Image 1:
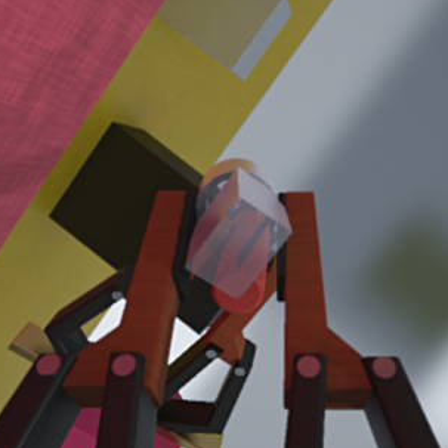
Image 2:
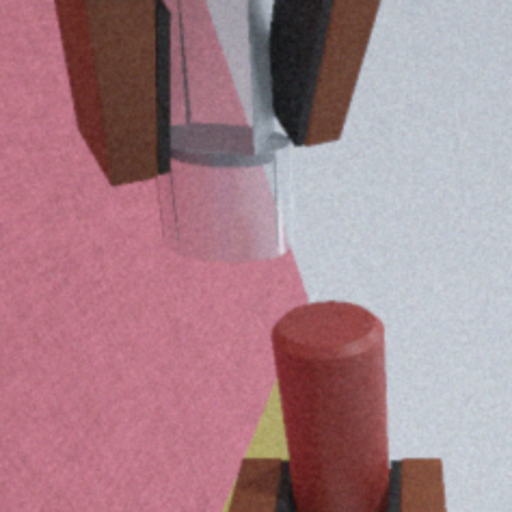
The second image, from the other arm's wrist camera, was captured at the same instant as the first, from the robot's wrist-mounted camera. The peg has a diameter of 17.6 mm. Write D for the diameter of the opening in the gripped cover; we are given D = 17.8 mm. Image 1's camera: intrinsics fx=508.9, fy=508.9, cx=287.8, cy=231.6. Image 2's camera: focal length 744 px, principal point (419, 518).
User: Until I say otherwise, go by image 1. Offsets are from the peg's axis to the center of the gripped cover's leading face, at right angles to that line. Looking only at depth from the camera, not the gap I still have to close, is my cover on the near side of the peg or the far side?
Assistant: It's on the near side.
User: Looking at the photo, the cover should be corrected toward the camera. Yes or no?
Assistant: No
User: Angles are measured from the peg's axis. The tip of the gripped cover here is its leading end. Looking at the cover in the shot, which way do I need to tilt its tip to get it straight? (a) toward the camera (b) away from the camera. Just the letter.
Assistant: a
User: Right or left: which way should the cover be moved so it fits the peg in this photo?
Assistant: right
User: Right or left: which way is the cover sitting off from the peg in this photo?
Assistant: left
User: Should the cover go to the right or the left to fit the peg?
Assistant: It should go to the right.
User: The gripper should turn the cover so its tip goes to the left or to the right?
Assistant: So the tip goes to the right.
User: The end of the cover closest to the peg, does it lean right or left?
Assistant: It leans left.
